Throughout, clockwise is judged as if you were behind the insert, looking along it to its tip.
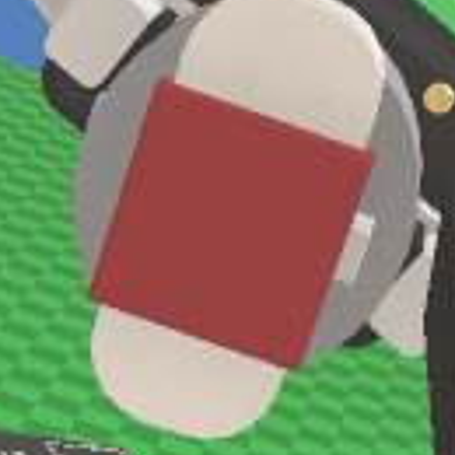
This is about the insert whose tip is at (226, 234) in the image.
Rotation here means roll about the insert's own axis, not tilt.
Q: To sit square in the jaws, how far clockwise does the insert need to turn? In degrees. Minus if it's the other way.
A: -20.9
